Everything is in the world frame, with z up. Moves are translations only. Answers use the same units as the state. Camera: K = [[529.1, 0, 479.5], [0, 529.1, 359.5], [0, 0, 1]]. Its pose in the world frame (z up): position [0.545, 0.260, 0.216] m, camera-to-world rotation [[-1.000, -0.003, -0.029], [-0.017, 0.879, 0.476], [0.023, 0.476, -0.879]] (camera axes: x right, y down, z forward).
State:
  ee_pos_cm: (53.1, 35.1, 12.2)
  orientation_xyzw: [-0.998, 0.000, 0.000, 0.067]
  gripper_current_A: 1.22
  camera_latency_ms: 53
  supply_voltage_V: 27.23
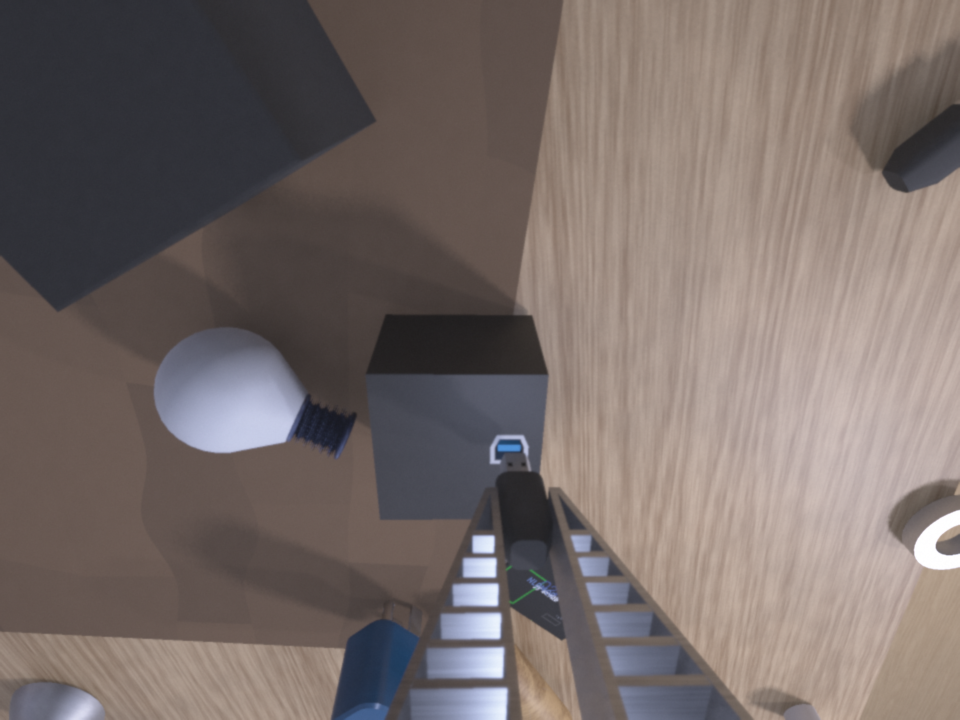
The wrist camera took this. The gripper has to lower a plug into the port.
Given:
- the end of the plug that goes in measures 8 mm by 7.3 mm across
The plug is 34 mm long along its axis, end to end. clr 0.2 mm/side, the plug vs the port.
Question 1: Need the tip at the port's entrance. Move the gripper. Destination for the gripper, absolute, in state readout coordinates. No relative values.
(53.2, 35.1, 11.6)
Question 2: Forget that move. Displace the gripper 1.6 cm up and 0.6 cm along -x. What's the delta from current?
(-0.6, 0.0, 1.6)
